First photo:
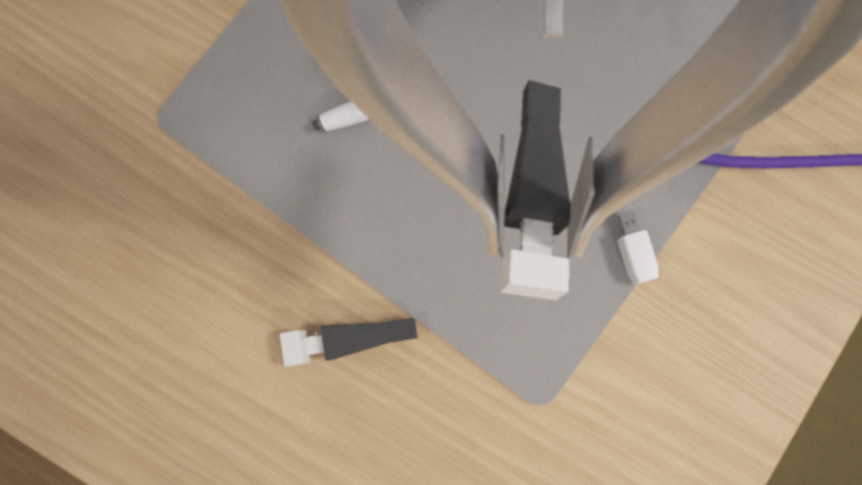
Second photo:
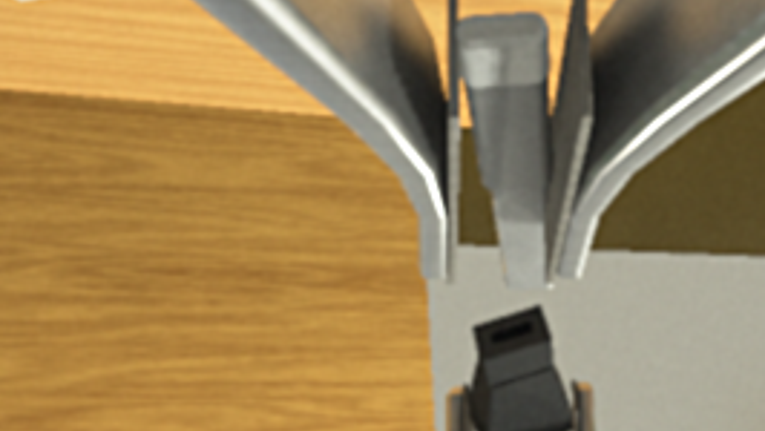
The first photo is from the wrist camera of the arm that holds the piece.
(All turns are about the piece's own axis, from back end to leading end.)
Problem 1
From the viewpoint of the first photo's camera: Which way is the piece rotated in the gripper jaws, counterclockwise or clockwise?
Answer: clockwise
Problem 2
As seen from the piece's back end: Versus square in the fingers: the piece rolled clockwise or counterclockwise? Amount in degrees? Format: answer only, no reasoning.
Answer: clockwise, 17 degrees
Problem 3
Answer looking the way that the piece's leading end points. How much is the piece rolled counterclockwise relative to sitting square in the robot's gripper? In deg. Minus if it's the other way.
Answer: -17
